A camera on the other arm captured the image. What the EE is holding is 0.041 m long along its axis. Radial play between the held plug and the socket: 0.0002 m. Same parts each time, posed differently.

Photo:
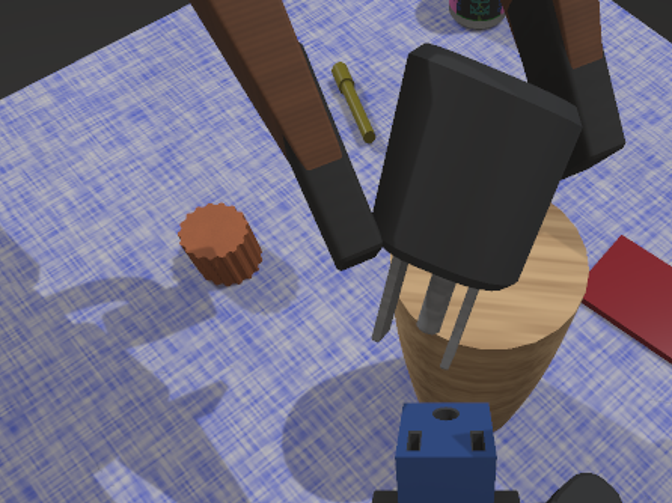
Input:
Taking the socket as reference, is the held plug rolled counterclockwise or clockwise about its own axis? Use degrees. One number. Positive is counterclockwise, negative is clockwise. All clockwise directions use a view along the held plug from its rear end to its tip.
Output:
-11
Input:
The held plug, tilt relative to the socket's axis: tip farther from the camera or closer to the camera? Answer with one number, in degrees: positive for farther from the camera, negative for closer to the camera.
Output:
3

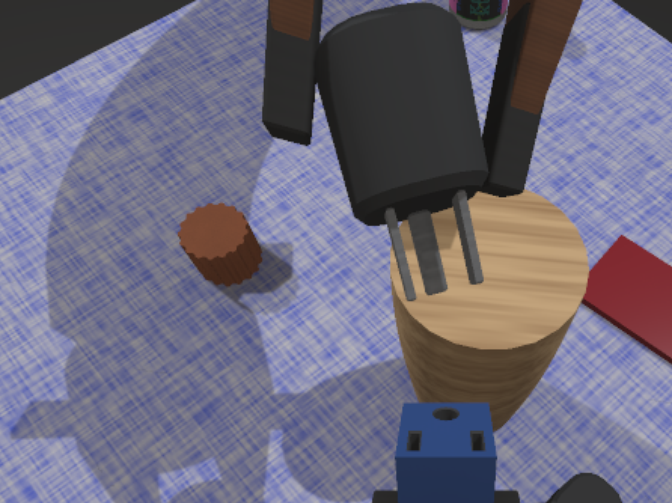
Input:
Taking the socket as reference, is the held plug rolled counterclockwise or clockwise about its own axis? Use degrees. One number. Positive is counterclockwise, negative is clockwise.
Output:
10
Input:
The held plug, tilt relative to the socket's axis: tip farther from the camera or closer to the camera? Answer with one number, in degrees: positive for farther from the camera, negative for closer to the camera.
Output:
-15

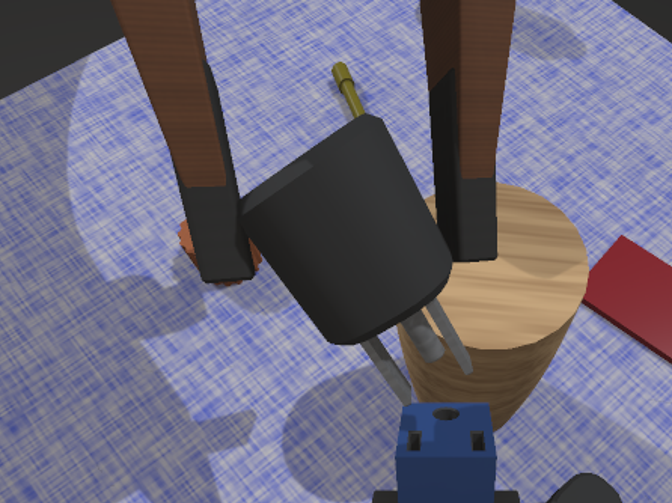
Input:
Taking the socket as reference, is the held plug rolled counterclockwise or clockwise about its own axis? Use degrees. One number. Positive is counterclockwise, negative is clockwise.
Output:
3
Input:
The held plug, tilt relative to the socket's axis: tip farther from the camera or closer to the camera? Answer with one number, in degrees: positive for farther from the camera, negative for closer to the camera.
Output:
4

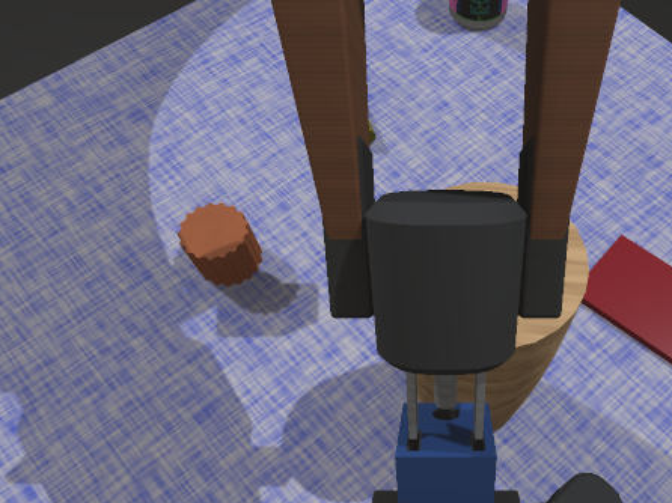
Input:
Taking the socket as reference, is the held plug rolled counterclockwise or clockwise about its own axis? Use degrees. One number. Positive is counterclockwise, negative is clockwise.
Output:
0
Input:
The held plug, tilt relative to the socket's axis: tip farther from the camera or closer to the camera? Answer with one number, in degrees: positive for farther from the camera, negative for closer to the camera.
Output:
0

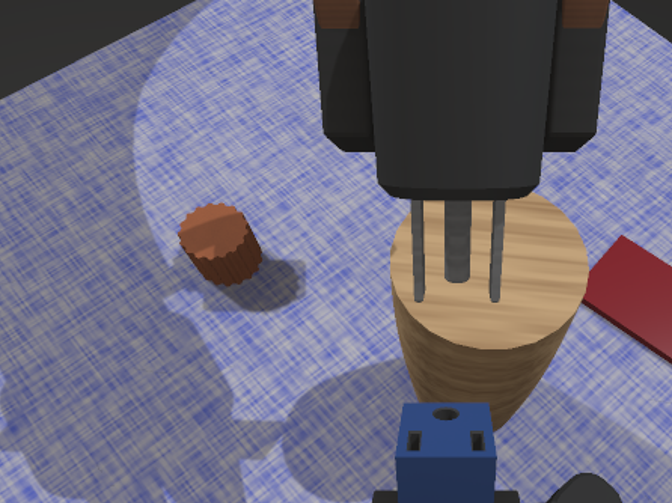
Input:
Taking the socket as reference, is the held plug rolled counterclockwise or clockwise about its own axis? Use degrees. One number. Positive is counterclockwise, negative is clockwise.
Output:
-1
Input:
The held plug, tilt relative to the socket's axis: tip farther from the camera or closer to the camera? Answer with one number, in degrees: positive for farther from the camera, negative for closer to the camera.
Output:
0

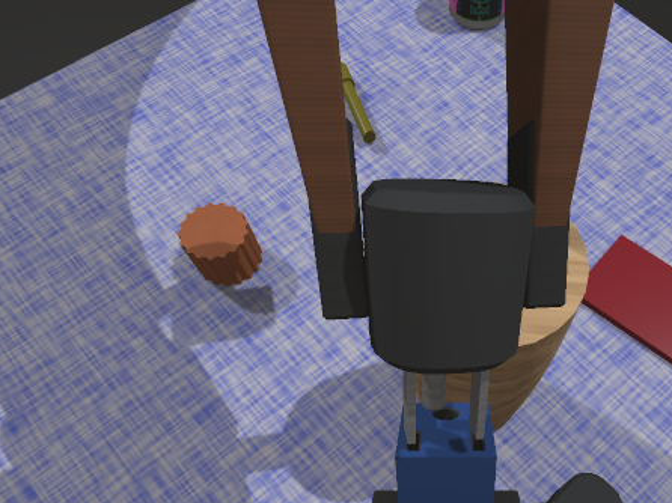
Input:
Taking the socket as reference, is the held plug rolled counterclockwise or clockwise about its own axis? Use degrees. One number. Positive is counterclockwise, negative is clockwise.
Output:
10
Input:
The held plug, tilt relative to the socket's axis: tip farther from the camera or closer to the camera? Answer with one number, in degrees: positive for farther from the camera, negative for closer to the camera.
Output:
0

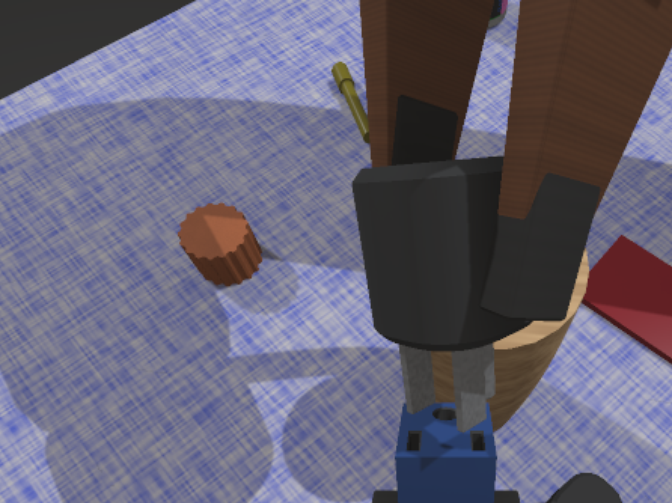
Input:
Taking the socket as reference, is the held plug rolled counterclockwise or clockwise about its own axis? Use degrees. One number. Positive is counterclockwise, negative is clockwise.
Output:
-42
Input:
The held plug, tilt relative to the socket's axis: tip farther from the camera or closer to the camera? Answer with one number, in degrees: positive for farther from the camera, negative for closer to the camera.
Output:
-3

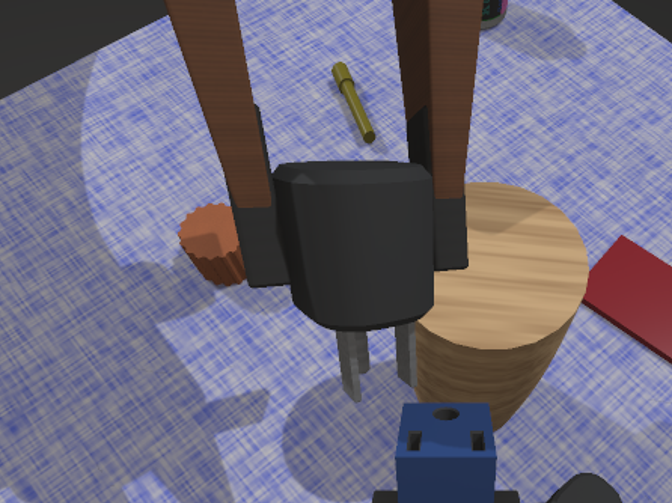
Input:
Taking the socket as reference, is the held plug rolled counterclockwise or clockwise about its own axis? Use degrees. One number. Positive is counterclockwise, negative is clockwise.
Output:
32
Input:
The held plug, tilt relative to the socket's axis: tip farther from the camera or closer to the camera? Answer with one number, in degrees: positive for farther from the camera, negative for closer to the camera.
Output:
0
